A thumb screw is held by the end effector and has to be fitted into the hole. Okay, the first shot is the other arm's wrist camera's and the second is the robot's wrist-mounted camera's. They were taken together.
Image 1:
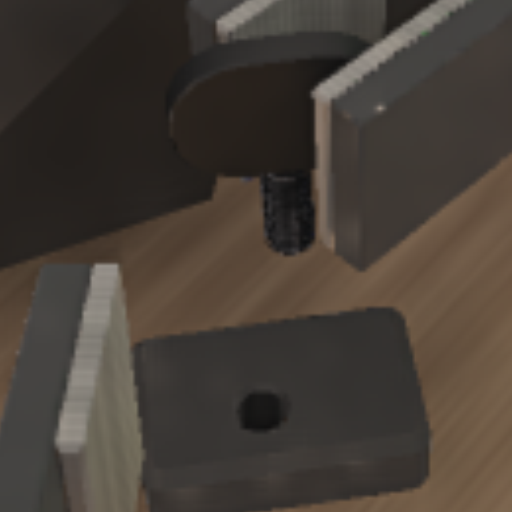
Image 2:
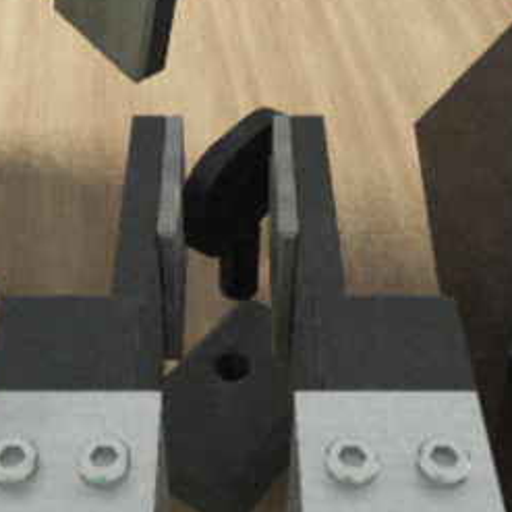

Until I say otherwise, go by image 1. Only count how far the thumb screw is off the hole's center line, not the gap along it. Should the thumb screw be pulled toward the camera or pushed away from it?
pulled
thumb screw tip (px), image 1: [290, 237]
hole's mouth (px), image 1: [261, 408]
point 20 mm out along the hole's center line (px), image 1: [250, 312]
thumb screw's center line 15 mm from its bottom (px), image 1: [283, 145]
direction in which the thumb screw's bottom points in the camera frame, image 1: [0.01, 0.59, 0.81]
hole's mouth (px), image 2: [233, 364]
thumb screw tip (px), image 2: [238, 287]
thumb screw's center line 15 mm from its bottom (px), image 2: [240, 212]
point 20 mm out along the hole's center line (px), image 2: [234, 282]
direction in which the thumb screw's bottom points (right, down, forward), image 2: [-0.01, 0.77, 0.64]
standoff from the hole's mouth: 27 mm
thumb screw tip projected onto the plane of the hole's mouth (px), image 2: [236, 399]
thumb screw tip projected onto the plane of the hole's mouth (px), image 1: [300, 371]
